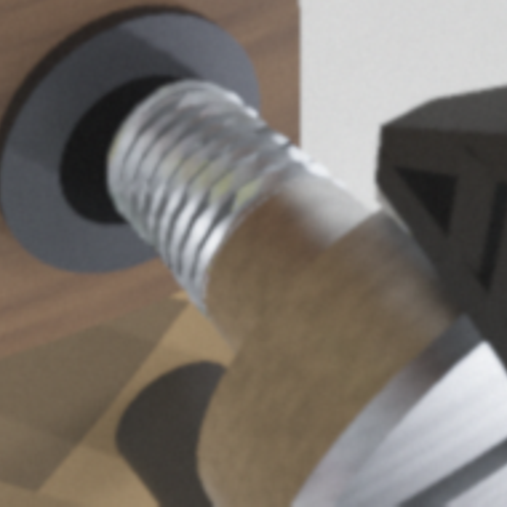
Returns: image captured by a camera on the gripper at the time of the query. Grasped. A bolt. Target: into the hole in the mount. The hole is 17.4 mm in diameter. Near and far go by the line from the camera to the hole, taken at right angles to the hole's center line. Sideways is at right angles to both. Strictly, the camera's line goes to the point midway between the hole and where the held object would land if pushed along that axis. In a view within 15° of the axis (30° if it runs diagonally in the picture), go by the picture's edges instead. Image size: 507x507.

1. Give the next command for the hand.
Move the bolt 3 mm toward the bottom of the picture and 2 mm to the near side. Then guide it straight in.
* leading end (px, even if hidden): (173, 149)
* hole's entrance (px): (137, 153)
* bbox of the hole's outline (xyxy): [58, 74, 210, 225]
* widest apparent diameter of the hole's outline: 173 px
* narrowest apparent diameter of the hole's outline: 125 px
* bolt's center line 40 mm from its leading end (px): (409, 396)
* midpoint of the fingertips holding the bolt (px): (373, 347)
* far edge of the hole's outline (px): (177, 196)
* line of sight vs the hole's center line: 41°
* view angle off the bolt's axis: 41°
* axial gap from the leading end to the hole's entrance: 2 mm
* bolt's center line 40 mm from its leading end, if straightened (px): (405, 410)
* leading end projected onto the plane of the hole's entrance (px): (166, 141)
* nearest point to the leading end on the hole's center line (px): (144, 161)
